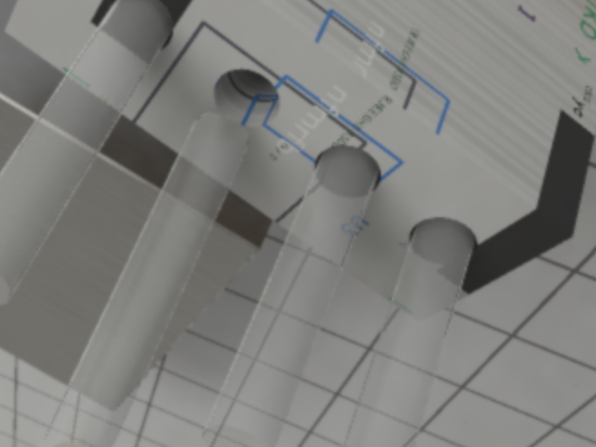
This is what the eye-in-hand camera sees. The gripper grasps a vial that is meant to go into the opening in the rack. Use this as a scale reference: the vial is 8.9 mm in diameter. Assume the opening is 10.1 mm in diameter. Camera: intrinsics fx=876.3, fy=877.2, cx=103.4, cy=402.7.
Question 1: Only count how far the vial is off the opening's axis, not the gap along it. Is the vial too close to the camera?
No.

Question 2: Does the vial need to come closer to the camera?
Yes.

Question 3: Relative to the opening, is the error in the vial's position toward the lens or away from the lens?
Away from the lens

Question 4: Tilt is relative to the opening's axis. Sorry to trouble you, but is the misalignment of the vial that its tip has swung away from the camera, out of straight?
No

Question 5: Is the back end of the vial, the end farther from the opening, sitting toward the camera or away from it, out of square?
Away from it

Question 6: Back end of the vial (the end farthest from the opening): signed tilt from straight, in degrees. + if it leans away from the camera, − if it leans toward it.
11°

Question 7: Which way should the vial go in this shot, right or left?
It should go right.
